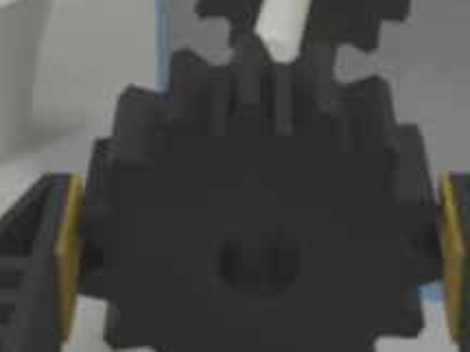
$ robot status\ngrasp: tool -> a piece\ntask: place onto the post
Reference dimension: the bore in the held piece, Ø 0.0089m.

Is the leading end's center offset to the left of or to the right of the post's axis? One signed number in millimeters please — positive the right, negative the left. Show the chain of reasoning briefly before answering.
Leading end at (259, 183), post at (272, 54)
Gap along the axis ≈ 32.5 mm
Pushed straight on, it lands at (291, 54)
Its miss has a component of 18.0 px to the right
Scale that way ≈ 7.14 px/mm
Offset = 18.0 / 7.14 = 2.5 mm
Final answer: 2.5
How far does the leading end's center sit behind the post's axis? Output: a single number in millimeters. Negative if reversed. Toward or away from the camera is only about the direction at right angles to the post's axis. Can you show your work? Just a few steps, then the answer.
Leading end at (259, 183), post at (272, 54)
Gap along the axis ≈ 32.5 mm
Pushed straight on, it lands at (291, 54)
Its miss has a component of 5.7 px toward the viewer
Scale that way ≈ 6.3 px/mm
Offset = 5.7 / 6.3 = 0.9 mm
Final answer: -0.9
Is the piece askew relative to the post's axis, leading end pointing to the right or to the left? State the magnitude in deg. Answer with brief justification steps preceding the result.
Leading end at (259, 183)
10 mm back along its center line: (259, 236)
If it were straight, that would be at (246, 233)
The difference has a component of 12.5 px to the right
At about 9.0 px/mm, that's 12.5 / 9.0 = 1.4 mm
Its back end leans asin(1.4 / 10) = 8° that way, so its leading end points to the left
Final answer: Left, 8°
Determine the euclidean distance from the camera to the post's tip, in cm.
19.5 cm
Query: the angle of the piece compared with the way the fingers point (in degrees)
0°
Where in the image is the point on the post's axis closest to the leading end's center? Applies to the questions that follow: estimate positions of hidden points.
(237, 184)
